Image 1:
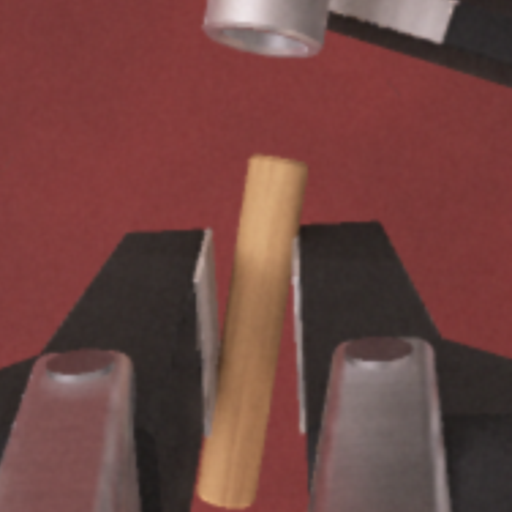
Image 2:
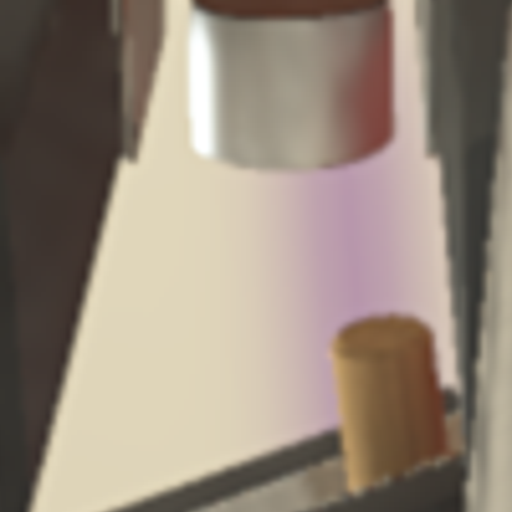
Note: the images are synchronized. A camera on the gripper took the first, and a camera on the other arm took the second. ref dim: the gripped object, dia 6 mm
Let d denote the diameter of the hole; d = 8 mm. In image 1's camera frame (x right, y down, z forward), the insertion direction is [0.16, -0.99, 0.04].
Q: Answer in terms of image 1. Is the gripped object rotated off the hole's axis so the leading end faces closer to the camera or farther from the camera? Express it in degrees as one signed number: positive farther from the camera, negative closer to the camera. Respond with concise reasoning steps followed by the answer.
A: Leading end at (279, 158)
30 mm back along its center line: (233, 449)
If it were straight, that would be at (232, 454)
The difference has a component of 4.3 px farther from the camera
At about 1.4 px/mm, that's 4.3 / 1.4 = 3.1 mm
Its back end leans asin(3.1 / 30) = 6° that way, so its leading end points closer to the camera
Answer: -6

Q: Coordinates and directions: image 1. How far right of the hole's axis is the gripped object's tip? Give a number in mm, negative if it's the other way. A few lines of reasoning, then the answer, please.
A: Leading end at (279, 158), hole at (262, 42)
Gap along the axis ≈ 10.3 mm
Pushed straight in, it lands at (296, 58)
Its miss has a component of 35.8 px right
Scale that way ≈ 10.05 px/mm
Offset = 35.8 / 10.05 = 3.6 mm
Answer: 3.6

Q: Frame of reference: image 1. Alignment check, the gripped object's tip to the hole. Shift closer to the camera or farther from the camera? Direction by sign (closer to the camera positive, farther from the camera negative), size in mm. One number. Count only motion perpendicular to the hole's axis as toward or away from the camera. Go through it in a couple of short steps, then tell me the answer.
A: Image 1: leading end at (279, 158), hole at (262, 42)
Image 2: leading end at (380, 331), hole at (295, 142)
Let g be the gap along the axis, d the offset away from image 1's camera, and s the offset to the right in image 1
s ≈ 3.6 mm
In image 1 it looks 11.0 mm out along the axis: 0.98 g + 0.22 d = 11.0
In image 2 it looks 4.6 mm across the axis (right is positive): 1.0 d + 0.03 s = 4.6
Solving: g = 10.2 mm, d = 4.5 mm
Answer: 4.5
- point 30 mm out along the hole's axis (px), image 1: (212, 349)
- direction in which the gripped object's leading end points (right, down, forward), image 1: [0.16, -0.99, -0.06]
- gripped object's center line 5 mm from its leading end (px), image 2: (391, 413)
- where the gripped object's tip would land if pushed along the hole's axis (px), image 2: (376, 157)
